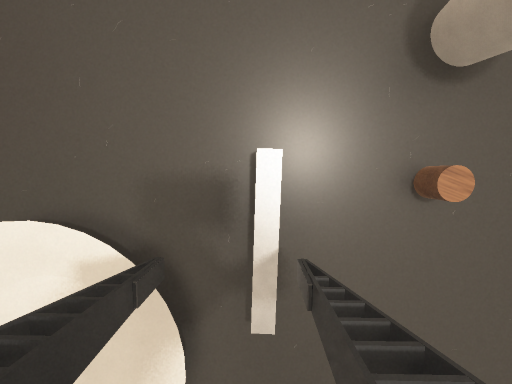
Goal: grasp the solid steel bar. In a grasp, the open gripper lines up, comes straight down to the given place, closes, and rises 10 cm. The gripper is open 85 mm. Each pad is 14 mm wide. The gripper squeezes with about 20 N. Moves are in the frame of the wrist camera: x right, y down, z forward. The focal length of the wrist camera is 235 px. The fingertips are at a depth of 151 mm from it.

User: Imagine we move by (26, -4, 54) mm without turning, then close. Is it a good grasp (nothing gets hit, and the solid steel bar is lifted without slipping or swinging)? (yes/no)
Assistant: yes
